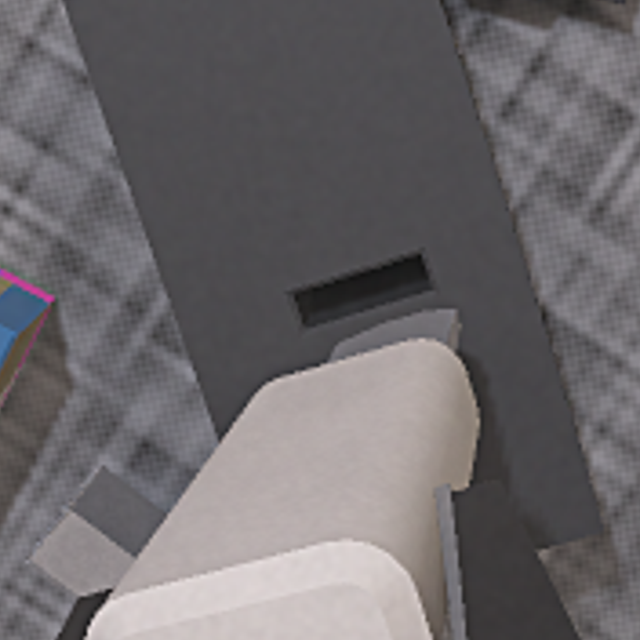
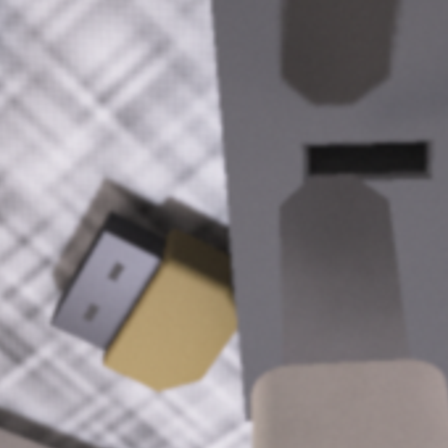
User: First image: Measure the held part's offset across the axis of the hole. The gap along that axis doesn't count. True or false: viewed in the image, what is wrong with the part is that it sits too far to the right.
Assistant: True

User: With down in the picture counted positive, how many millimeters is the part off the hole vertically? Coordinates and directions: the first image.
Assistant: 1 mm

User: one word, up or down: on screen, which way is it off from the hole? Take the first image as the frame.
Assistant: down

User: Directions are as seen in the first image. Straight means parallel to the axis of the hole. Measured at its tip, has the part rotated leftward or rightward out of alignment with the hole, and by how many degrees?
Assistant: Rightward, 4°

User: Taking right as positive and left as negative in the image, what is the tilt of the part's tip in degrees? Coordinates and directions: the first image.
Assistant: 4°

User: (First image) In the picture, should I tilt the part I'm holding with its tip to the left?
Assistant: Yes

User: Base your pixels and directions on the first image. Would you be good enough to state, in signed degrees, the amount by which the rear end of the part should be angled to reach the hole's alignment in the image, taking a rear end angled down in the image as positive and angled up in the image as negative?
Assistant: +2°
